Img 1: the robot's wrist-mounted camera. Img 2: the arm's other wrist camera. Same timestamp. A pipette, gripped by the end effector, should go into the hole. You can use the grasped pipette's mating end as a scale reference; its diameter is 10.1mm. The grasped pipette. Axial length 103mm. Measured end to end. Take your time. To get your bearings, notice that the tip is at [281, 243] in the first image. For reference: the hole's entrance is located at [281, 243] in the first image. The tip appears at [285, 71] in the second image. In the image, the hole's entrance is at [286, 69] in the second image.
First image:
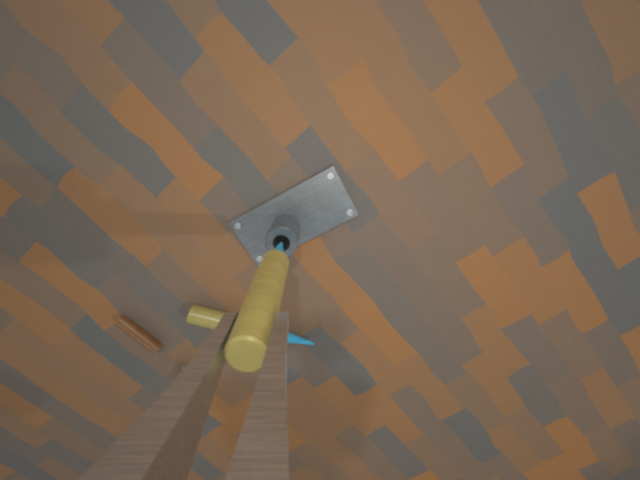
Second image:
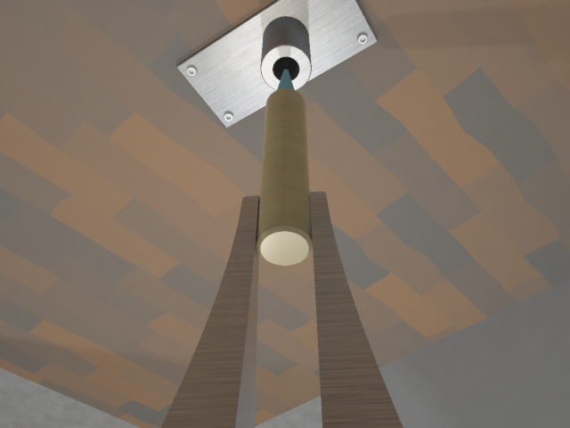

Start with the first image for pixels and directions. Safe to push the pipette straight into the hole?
Yes. It's lined up and straight, so slide it straight in.
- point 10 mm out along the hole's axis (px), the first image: [279, 249]
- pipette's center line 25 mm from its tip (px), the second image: [285, 101]
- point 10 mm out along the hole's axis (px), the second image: [286, 80]
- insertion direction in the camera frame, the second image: [0.00, -0.66, 0.75]
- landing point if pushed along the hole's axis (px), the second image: [285, 70]
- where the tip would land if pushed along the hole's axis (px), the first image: [281, 242]
